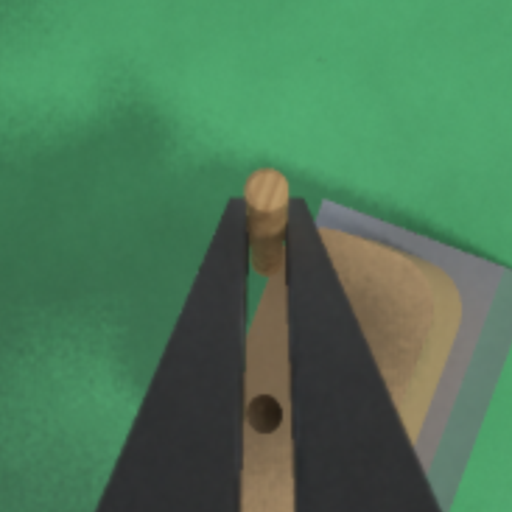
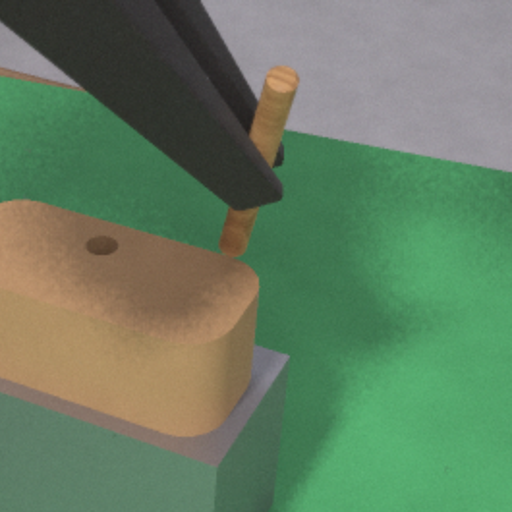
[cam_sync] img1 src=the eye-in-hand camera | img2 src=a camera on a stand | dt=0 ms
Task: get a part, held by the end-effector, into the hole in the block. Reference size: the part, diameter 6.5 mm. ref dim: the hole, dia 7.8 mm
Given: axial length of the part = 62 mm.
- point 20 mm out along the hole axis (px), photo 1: (225, 421)
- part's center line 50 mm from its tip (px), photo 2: (272, 113)
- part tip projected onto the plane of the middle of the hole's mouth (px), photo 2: (231, 254)
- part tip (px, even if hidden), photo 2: (232, 246)
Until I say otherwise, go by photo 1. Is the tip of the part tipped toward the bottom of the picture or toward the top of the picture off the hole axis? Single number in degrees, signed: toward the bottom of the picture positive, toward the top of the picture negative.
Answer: 6
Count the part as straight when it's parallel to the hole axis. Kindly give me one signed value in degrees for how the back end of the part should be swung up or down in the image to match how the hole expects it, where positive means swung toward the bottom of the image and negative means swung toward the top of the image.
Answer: +6°
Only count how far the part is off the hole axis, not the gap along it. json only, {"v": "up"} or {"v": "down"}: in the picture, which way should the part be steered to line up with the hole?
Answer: {"v": "down"}
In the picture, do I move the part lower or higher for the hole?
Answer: Move it lower in the picture.
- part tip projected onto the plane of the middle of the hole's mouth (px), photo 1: (270, 261)
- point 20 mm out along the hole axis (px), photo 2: (102, 173)
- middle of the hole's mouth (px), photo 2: (101, 245)
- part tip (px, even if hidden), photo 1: (266, 261)
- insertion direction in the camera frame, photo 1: [0.38, 0.15, 0.91]
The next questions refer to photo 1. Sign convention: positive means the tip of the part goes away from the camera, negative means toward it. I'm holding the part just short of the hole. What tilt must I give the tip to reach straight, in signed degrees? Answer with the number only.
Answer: -21
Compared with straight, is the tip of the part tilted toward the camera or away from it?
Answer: The tip is tilted 21° away from the camera.
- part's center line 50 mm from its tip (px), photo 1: (266, 206)
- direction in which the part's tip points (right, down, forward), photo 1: [0.03, 0.27, 0.96]
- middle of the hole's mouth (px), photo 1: (264, 414)
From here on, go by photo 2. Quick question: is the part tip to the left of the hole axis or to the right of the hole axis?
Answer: right
